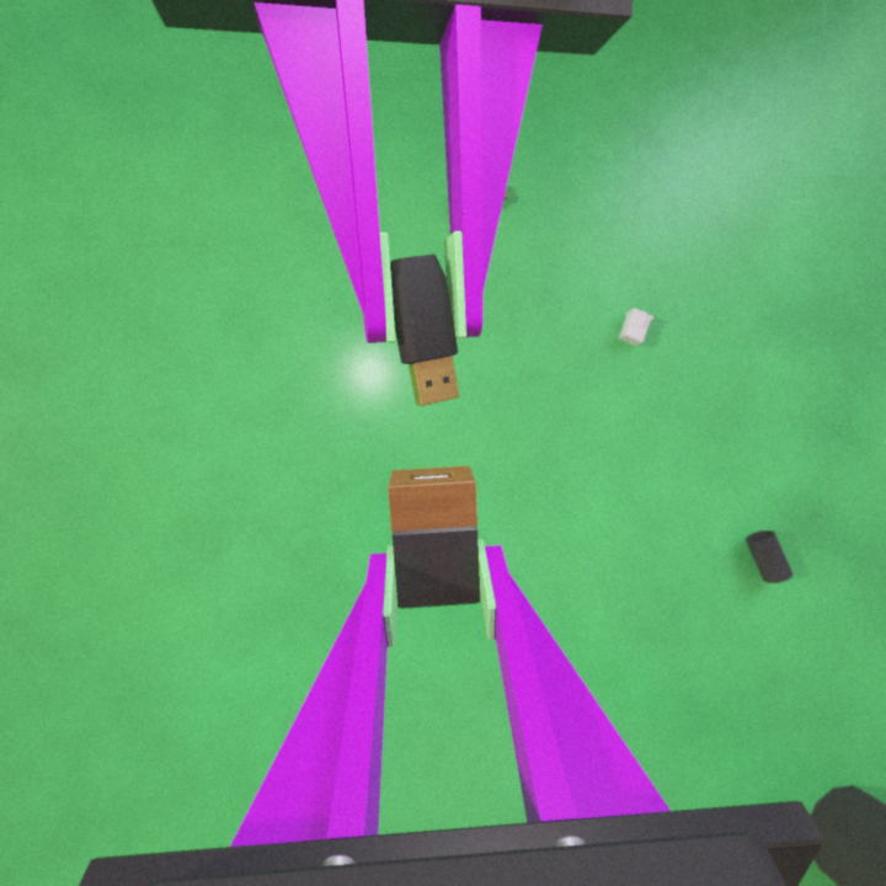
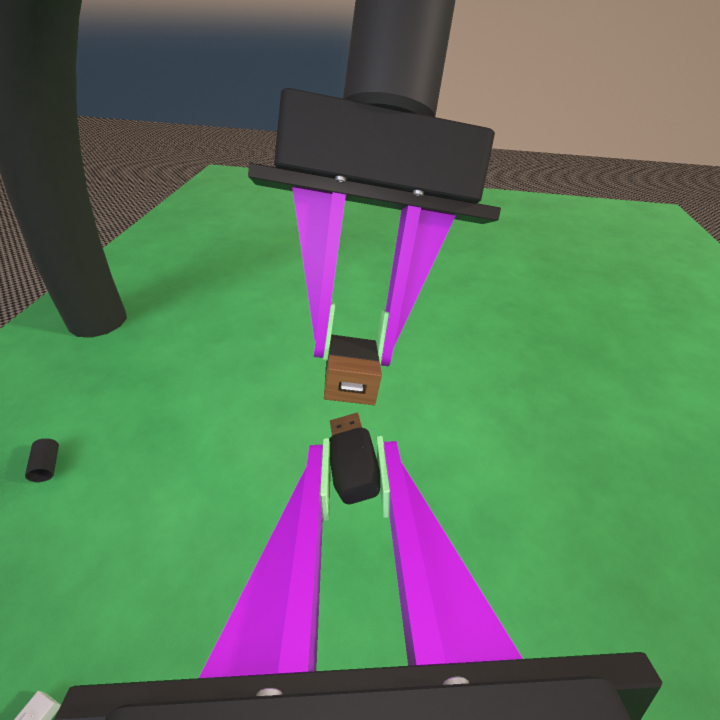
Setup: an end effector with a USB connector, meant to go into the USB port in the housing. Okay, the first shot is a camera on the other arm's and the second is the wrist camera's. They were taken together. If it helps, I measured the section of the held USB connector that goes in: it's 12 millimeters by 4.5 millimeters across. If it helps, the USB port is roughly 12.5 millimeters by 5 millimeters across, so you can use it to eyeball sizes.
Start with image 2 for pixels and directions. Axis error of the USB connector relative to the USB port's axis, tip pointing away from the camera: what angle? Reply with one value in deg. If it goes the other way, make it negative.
-2
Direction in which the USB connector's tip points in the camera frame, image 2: [-0.16, -0.48, 0.86]
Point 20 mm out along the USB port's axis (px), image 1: (427, 406)
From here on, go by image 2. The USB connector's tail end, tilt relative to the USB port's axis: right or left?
Right
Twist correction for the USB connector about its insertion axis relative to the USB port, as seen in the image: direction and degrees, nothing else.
clockwise 23°
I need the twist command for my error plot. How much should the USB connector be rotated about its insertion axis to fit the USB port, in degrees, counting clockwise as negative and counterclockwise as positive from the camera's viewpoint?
-23°
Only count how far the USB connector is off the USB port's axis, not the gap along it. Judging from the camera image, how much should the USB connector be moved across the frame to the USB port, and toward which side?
3.6 mm toward the right
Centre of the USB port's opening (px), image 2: (352, 387)
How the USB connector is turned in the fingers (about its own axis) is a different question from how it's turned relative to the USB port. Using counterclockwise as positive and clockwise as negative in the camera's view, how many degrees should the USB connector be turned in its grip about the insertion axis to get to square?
-12°
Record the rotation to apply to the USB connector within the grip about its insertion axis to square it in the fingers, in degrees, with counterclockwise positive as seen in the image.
-12°
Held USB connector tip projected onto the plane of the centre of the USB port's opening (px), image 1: (441, 471)
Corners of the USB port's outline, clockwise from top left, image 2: (339, 381), (367, 384), (365, 394), (337, 391)
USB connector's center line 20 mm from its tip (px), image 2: (352, 453)
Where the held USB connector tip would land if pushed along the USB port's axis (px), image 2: (344, 392)
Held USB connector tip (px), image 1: (437, 401)
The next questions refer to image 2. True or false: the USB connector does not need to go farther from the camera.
True
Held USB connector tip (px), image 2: (345, 420)
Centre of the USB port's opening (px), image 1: (431, 475)
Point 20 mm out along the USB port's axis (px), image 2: (353, 414)
